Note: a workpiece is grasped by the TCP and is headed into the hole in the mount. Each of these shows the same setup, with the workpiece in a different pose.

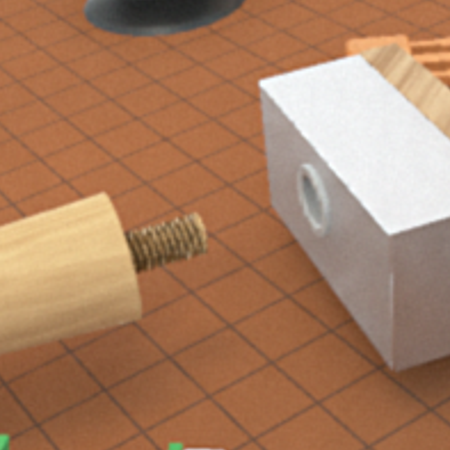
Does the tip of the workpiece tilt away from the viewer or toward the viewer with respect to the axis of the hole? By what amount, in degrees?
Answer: 0 degrees

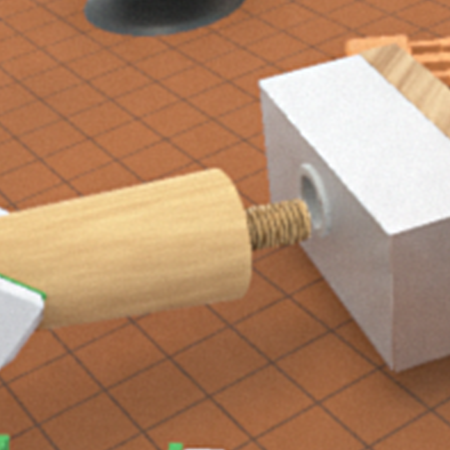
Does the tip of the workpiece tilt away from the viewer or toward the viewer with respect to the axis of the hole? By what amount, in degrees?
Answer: Away, 8 degrees

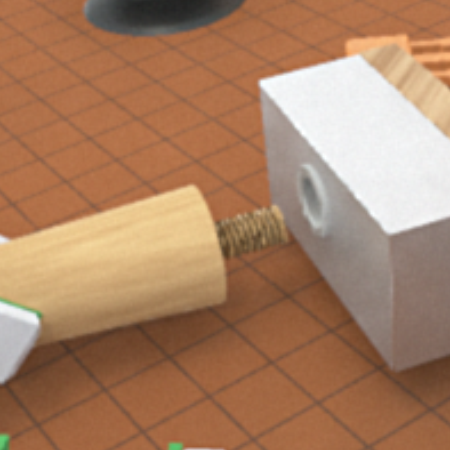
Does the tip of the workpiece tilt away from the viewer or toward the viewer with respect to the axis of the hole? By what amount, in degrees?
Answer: 0 degrees

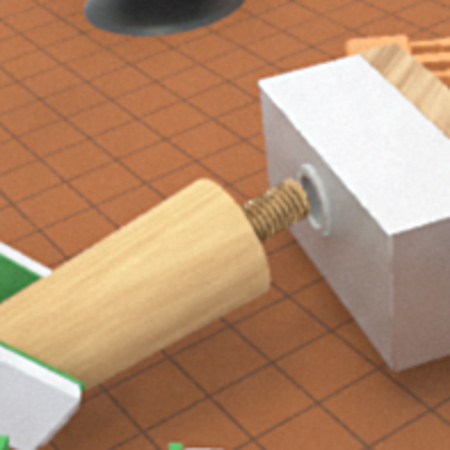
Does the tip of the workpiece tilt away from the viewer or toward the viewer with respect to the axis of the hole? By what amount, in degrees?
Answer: Away, 7 degrees

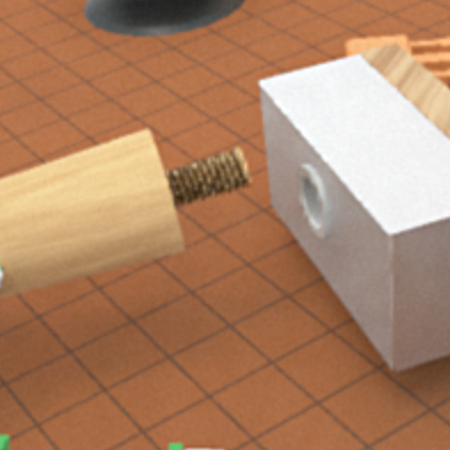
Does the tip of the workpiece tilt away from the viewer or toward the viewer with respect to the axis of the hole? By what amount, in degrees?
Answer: Toward, 7 degrees

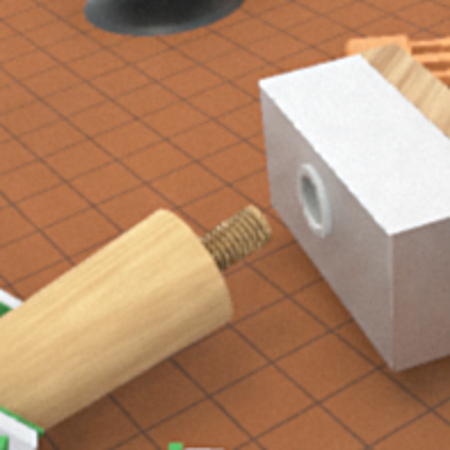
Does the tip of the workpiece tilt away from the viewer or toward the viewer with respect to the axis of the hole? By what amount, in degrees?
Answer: Away, 8 degrees
